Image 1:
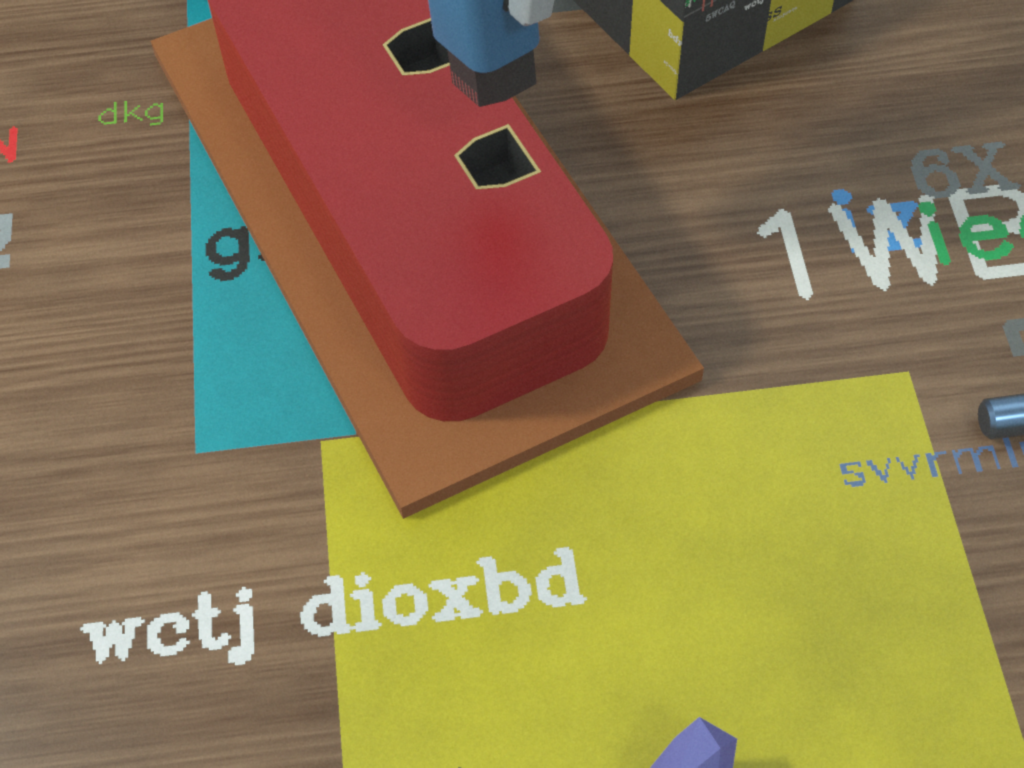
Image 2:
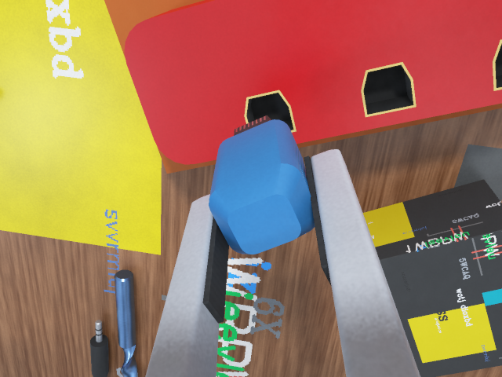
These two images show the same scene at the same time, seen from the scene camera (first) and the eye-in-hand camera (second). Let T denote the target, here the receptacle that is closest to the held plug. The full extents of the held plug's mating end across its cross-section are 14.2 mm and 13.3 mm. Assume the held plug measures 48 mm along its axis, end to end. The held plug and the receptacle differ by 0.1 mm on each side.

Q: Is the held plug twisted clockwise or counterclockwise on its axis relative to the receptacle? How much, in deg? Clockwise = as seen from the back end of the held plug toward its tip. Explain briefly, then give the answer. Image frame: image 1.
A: Across its tip, its midline runs from [465, 96] to [516, 68]
Matched to the receptacle, that would run from [463, 93] to [519, 70]
So it's rolled about 9° counterclockwise
Answer: counterclockwise, 9 degrees

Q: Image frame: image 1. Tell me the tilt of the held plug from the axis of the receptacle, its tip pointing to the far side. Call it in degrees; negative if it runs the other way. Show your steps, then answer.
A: If it were straight, the held plug would be seen about 43° from end-on
It's seen about 50° from end-on
Its back end leans 50 - 43 = 7° to the far side, so its tip points to the near side
Answer: -7

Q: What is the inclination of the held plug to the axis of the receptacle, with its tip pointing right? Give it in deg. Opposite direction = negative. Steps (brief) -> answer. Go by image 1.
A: Tip at [491, 82]
20 mm back along its center line: [482, 5]
If it were straight, that would be at [488, 12]
The difference has a component of 5.8 px left
At about 4.98 px/mm, that's 5.8 / 4.98 = 1.2 mm
Its back end leans asin(1.2 / 20) = 3° that way, so its tip points right
Answer: 3

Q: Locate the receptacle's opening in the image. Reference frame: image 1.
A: [495, 160]

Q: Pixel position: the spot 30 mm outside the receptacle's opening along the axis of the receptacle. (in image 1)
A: [490, 66]

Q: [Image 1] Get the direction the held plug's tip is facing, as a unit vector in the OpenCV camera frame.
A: [0.08, 0.62, 0.78]

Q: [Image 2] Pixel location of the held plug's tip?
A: [260, 142]

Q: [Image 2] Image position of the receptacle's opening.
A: [268, 115]

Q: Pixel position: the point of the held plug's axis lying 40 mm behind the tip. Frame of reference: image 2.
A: [263, 205]

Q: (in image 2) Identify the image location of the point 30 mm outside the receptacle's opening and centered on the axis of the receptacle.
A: [258, 148]

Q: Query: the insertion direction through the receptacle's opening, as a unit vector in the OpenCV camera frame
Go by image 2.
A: [0.13, -0.44, 0.89]

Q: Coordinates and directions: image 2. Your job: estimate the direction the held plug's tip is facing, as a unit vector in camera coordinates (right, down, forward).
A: [0.01, -0.41, 0.91]

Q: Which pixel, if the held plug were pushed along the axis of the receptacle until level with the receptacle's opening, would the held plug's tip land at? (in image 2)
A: [268, 115]

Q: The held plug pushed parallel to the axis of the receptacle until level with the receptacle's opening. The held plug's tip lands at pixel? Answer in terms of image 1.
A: [495, 160]
